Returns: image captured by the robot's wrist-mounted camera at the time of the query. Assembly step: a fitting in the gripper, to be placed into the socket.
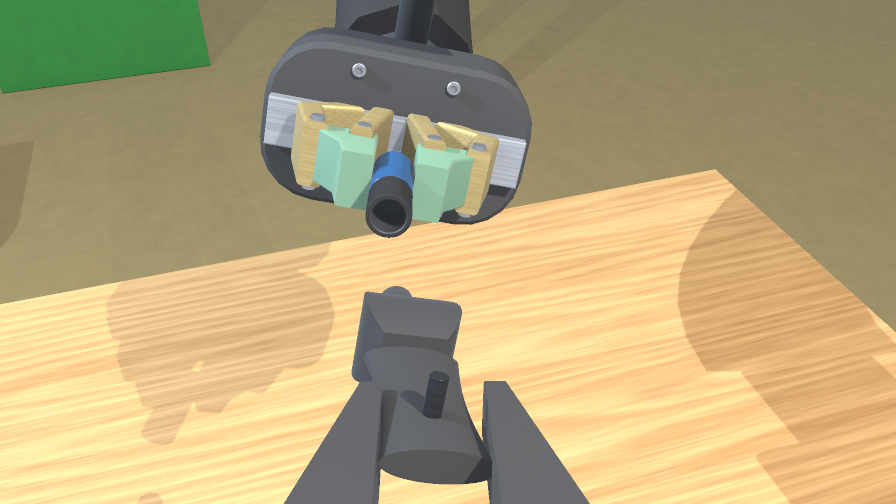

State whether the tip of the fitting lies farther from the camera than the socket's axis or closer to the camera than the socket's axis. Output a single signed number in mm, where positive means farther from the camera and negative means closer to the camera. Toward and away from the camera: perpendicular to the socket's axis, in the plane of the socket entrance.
12.3
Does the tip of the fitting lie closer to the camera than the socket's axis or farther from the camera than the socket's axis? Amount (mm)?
farther, 12.3 mm
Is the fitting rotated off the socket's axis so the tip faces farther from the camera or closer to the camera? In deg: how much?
farther, 6.2°
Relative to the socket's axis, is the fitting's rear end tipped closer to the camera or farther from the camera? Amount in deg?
closer, 6.2°
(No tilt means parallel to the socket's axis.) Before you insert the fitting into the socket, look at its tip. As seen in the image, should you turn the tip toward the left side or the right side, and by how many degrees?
The right side, 6.7 degrees
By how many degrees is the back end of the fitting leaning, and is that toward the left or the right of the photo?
6.7°, toward the right.
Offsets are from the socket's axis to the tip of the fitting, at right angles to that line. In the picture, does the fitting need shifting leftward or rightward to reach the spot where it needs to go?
It needs shifting leftward.
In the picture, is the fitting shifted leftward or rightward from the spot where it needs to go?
It's shifted rightward.
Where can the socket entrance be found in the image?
[388, 216]
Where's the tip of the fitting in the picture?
[395, 299]
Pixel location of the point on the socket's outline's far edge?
[387, 232]
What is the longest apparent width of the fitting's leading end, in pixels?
27 px
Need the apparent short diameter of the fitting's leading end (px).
24 px
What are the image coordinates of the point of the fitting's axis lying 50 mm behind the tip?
[419, 392]
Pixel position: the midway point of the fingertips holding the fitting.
[432, 405]
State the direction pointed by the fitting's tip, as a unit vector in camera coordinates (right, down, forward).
[-0.16, -0.31, 0.94]
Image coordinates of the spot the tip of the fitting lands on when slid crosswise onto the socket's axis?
[385, 254]
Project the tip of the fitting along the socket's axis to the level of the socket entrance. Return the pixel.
[397, 257]
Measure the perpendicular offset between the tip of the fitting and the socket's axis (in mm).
12.8 mm
